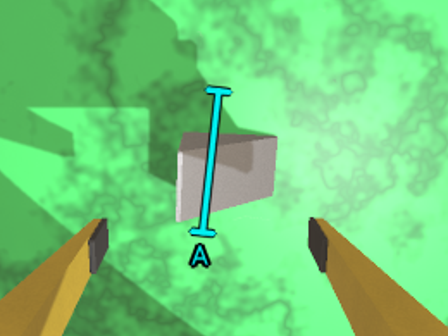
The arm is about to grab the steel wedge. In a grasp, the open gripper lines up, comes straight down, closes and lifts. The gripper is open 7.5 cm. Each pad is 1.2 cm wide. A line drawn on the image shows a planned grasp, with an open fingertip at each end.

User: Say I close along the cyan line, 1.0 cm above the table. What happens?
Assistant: It's held firmly, and lifts cleanly.
